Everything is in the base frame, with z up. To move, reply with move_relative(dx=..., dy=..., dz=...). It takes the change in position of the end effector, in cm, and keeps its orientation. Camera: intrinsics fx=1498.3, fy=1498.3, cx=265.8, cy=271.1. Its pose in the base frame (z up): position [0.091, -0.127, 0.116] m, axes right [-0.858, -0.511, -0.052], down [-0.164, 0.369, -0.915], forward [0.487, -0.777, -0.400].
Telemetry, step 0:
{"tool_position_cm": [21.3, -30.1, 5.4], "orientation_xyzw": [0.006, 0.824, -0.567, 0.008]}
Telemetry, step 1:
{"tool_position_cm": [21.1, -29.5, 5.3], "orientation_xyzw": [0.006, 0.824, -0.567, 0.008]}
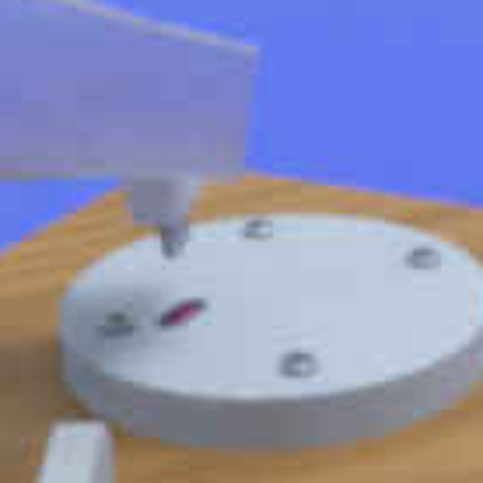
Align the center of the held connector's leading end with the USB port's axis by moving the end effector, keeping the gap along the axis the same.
move_relative(dx=-0.2, dy=0.3, dz=0.0)
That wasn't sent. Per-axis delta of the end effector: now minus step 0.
[-0.2, 0.6, -0.1]
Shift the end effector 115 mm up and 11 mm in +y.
move_relative(dx=0.0, dy=1.1, dz=11.5)
